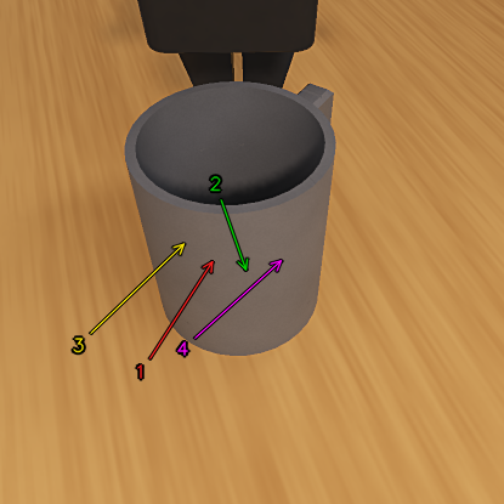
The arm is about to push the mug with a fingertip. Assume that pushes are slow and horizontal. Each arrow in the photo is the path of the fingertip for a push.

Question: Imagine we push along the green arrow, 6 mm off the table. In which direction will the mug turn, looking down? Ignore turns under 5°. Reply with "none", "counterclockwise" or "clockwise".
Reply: none
